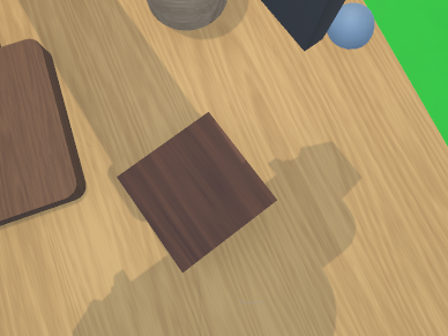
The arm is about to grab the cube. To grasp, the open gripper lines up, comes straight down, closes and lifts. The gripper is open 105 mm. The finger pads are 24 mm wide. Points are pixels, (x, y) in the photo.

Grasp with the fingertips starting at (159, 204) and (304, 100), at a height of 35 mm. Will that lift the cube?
No
